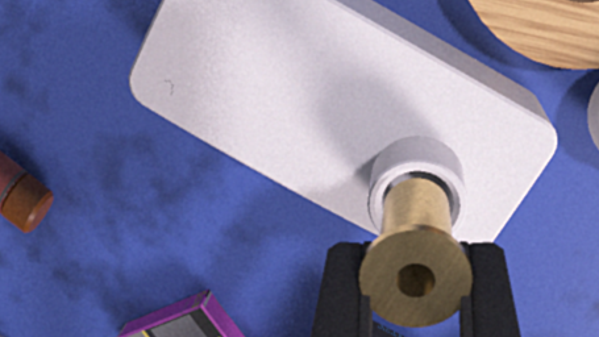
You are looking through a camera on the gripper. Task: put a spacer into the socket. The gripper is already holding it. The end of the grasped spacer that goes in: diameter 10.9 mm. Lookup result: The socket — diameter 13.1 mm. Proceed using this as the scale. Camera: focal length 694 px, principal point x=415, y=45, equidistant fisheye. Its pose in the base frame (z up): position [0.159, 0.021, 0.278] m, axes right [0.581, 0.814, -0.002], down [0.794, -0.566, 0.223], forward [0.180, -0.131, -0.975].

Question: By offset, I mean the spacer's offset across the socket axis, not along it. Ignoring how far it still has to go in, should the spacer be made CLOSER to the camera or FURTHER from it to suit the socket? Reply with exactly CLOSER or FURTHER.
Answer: FURTHER

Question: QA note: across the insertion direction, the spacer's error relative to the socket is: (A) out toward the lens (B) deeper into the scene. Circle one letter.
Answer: A

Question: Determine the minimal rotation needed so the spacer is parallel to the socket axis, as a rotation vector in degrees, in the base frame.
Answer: [3, 4, 0]

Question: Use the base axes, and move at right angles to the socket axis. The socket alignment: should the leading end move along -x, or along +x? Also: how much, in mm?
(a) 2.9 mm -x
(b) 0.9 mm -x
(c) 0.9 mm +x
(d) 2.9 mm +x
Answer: d

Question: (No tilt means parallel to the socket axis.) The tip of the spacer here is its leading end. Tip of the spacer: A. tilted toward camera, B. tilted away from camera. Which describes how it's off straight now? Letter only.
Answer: B

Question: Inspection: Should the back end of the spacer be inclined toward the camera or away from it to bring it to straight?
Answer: The back end should be inclined 5° away from the camera.

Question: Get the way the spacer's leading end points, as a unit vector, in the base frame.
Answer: [0.07, -0.05, -1.00]
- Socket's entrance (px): x=417, y=206
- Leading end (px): x=416, y=209
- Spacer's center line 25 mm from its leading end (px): x=415, y=277
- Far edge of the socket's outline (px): x=417, y=238
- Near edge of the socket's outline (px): x=417, y=173
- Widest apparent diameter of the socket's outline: 73 px
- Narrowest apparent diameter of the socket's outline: 65 px
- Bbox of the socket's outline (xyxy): [381, 173, 454, 237]
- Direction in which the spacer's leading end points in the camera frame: [0.00, -0.14, 0.99]
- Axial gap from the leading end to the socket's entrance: 7.9 mm
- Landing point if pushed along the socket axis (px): x=416, y=189
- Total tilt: 5°
